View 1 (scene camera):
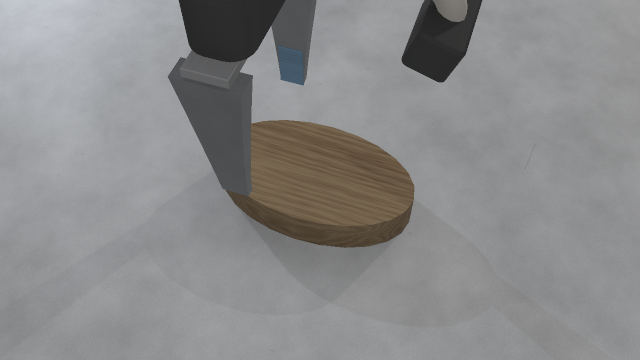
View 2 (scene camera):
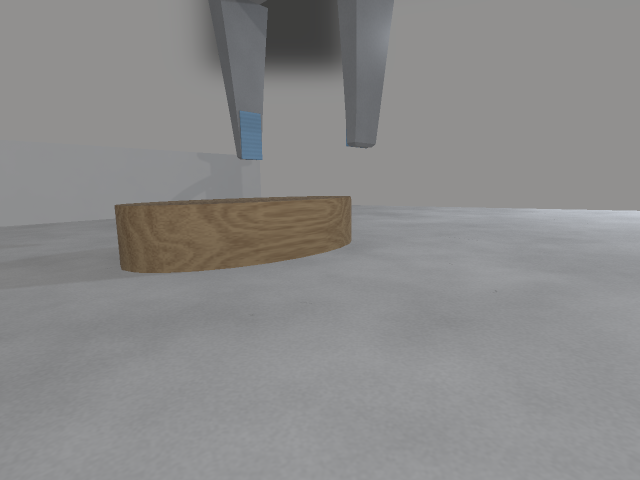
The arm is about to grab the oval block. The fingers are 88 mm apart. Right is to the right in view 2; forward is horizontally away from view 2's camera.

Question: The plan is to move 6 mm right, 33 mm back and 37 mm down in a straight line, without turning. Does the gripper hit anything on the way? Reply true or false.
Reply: true
